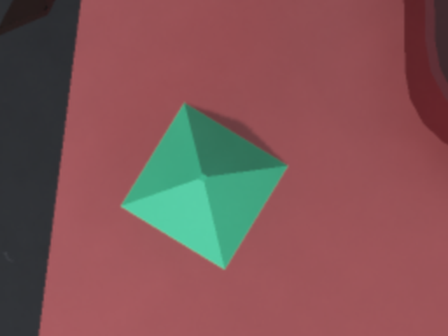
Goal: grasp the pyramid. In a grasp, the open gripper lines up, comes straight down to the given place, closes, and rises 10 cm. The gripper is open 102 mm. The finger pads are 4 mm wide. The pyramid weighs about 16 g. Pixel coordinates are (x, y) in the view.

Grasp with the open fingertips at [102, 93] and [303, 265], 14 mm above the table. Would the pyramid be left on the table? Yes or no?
Yes
